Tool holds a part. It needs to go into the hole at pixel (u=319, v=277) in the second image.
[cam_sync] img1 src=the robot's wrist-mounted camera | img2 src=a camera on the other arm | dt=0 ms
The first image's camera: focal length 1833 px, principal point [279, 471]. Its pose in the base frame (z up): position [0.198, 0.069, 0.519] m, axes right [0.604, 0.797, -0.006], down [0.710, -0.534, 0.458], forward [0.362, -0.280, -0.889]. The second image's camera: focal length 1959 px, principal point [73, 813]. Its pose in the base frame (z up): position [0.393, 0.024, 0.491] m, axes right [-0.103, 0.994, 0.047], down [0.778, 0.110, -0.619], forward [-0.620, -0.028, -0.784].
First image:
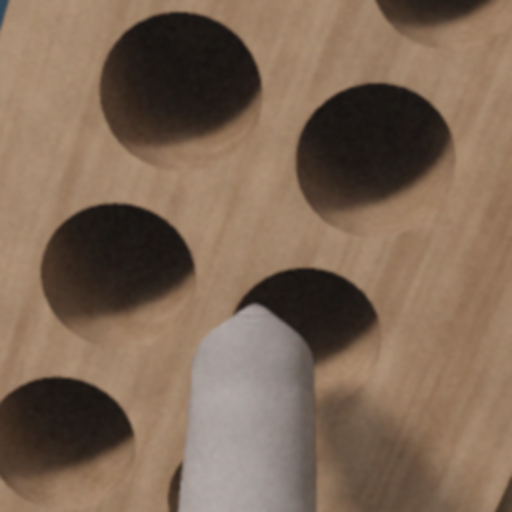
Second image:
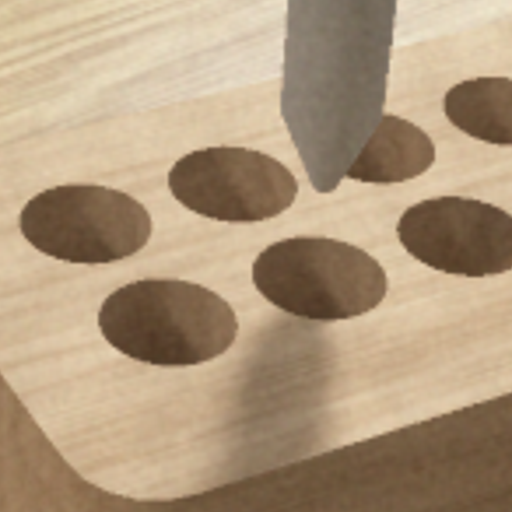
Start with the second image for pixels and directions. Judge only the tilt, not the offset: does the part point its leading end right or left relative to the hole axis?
Right
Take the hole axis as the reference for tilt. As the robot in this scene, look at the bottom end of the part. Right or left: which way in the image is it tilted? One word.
right
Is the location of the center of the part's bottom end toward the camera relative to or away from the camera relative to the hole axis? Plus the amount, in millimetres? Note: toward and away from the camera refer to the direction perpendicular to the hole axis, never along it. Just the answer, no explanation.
Away, 5.6 mm
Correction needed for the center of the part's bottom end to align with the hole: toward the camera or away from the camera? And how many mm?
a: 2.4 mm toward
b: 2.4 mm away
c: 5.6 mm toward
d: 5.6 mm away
c
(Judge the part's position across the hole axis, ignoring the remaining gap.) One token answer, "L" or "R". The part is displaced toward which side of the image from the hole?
L
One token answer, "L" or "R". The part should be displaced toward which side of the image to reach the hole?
R
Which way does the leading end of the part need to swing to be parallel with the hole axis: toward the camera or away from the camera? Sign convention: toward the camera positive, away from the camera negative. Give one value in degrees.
5
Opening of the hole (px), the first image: [304, 339]
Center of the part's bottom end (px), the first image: [255, 317]
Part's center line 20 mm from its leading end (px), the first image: [249, 462]
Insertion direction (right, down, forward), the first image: [0.01, -0.46, 0.89]
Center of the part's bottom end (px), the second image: [324, 185]
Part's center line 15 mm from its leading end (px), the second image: [338, 35]
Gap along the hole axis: 5.7 mm
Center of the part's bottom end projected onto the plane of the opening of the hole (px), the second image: [315, 239]
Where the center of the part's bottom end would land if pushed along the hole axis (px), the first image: [256, 290]
